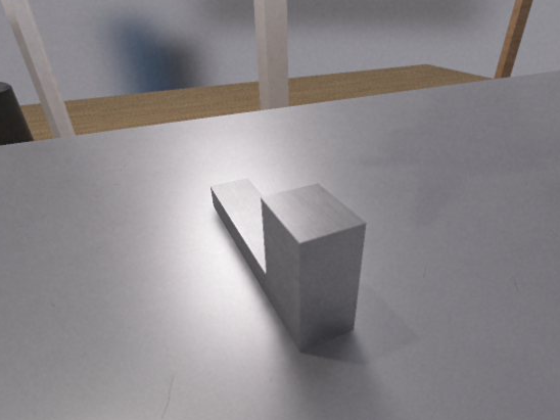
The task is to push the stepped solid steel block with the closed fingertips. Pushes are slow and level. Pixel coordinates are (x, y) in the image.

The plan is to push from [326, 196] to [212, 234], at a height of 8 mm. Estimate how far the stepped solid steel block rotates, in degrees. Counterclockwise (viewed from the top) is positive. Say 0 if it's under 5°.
32
